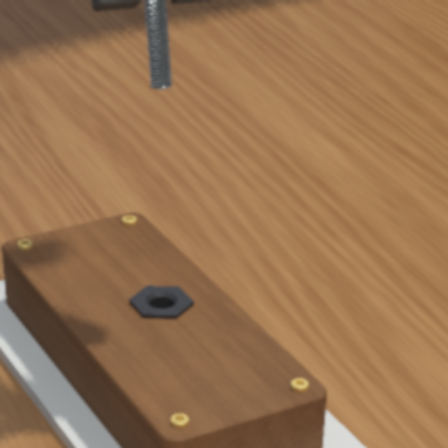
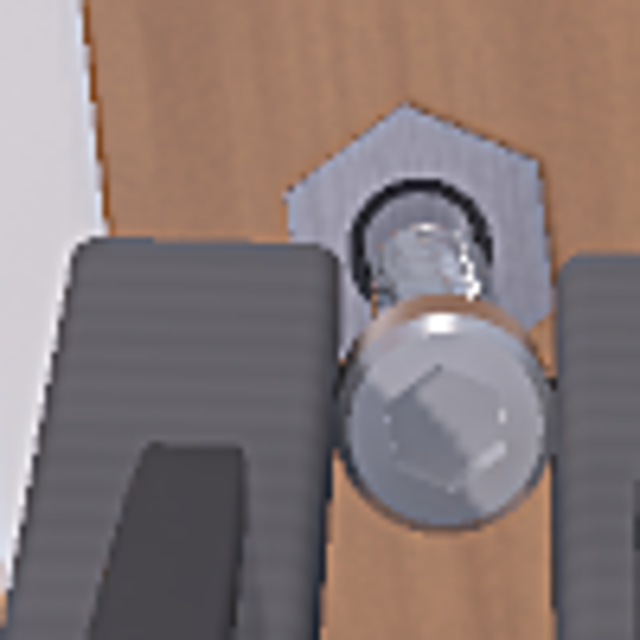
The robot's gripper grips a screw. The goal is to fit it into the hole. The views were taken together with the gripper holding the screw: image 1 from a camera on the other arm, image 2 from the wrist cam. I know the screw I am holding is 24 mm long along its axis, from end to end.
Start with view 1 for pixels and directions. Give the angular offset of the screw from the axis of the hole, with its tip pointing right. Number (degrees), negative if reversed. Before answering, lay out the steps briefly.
Tip at [161, 86]
10 mm back along its center line: [158, 40]
If it were straight, that would be at [161, 42]
The difference has a component of 3.2 px left
At about 4.65 px/mm, that's 3.2 / 4.65 = 0.7 mm
Its rear end leans asin(0.7 / 10) = 4° that way, so its tip points right
Answer: 4

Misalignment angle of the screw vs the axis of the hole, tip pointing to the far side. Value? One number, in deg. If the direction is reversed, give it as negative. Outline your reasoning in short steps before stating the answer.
If it were straight, the screw would be seen about 68° from end-on
It's seen about 77° from end-on
Its rear end leans 77 - 68 = 9° to the far side, so its tip points to the near side
Answer: -9

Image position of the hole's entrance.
[161, 300]

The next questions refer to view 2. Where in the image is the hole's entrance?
[420, 251]

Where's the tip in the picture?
[429, 281]

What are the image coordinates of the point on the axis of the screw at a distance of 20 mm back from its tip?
[442, 398]

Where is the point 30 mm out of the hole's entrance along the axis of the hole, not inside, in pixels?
[425, 273]

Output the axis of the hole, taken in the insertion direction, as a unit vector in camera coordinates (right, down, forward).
[-0.05, 0.13, 0.99]

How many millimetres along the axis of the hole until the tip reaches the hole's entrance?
54.5 mm

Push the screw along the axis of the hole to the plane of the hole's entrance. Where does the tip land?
[419, 239]

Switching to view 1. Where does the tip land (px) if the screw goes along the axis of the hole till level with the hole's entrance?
[162, 301]
